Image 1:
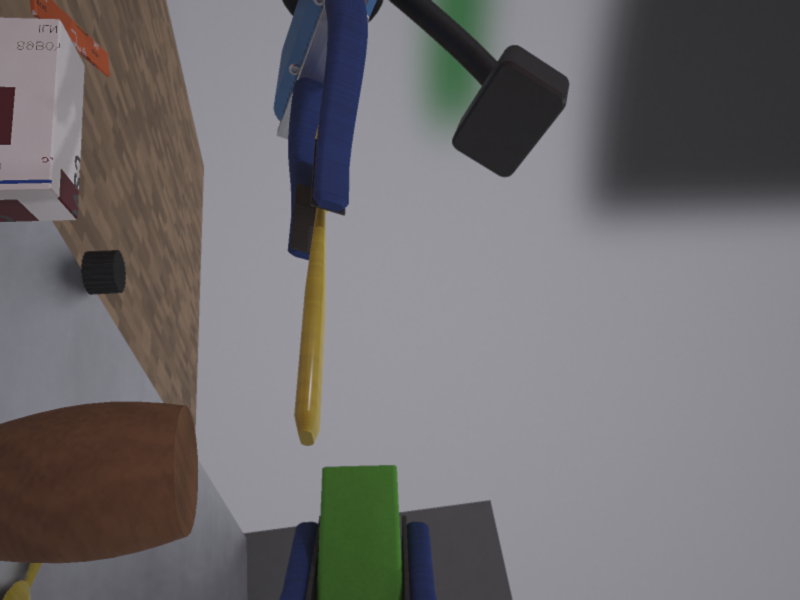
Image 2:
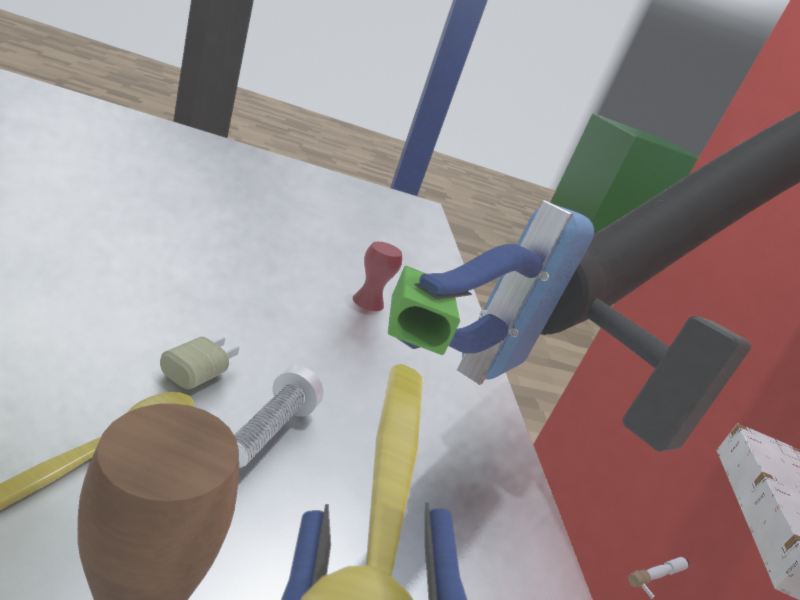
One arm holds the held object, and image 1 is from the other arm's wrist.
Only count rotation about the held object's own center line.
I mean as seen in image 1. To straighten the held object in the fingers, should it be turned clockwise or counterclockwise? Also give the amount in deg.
26 degrees clockwise
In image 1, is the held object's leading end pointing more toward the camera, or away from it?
toward
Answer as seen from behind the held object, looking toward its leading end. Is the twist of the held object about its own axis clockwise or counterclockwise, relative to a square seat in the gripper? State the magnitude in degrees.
26 degrees clockwise
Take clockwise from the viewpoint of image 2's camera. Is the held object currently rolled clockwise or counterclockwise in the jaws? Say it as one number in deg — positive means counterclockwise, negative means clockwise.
-26
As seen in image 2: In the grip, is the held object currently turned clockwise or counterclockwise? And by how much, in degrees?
26 degrees clockwise
